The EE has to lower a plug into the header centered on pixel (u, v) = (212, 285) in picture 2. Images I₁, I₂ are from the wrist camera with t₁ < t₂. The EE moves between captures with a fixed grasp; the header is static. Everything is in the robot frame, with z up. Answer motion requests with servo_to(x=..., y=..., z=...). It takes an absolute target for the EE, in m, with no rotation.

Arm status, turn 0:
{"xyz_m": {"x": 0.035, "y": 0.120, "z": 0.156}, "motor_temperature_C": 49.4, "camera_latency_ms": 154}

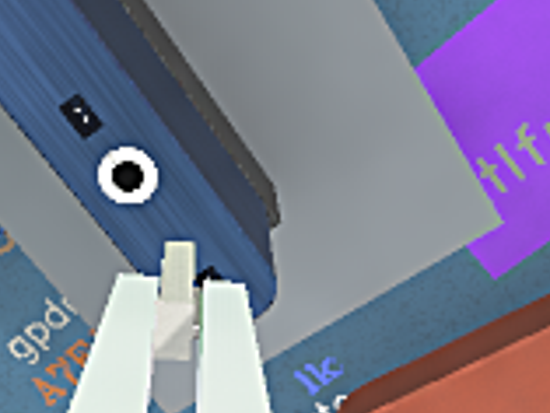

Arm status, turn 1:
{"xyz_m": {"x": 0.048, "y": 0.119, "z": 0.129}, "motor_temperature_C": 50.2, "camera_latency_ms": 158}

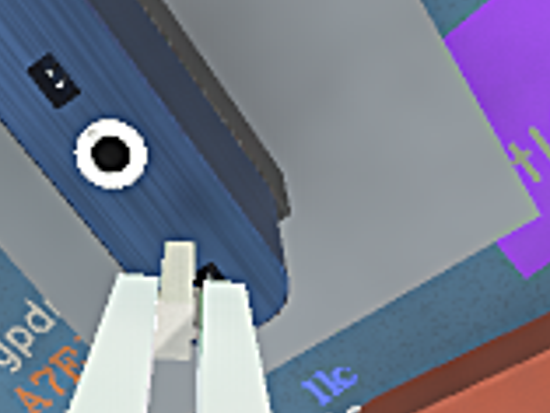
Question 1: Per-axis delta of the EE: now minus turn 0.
{"x": 0.013, "y": -0.001, "z": -0.027}
